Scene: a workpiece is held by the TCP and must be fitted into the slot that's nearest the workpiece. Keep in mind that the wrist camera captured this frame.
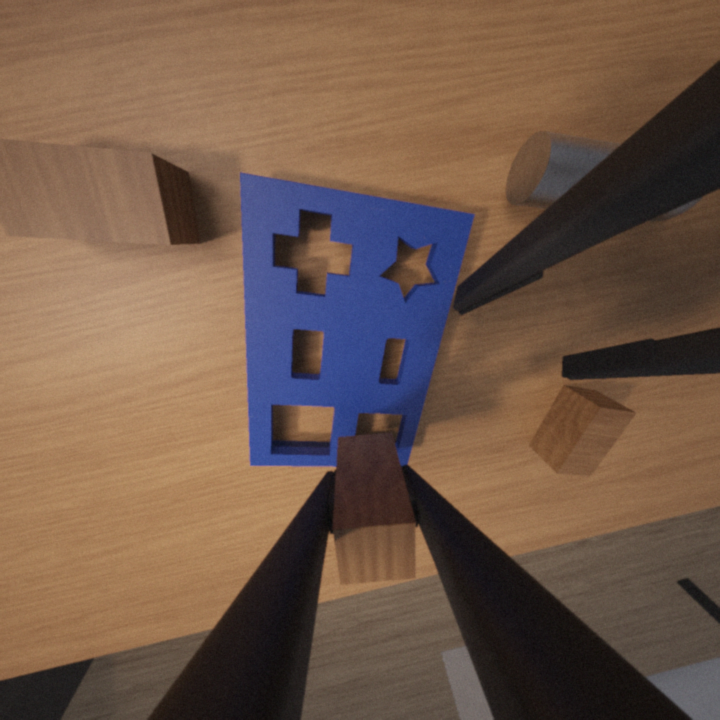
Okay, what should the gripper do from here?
Tilt the workpiece's rear end 4 deg right and 5 deg to the far side, pivoting on its tip. Roll it 11 deg clockwise, as seen from its rear end. Move the workpiece 10.4 mm right and 2.4 mm to the far side. Then slide it straight in.
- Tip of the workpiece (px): (366, 456)
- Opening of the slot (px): (379, 434)
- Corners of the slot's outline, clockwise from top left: (358, 412), (406, 414), (397, 453), (352, 452)
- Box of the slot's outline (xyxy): [352, 412, 406, 453]
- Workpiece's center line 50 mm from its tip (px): (374, 541)
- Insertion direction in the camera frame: [-0.12, -0.41, 0.90]
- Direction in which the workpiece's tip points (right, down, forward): [-0.04, -0.34, 0.94]
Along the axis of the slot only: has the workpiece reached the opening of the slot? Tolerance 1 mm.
No
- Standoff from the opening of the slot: 18.8 mm
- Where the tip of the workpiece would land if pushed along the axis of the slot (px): (362, 435)
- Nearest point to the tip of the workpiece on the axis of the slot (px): (385, 455)
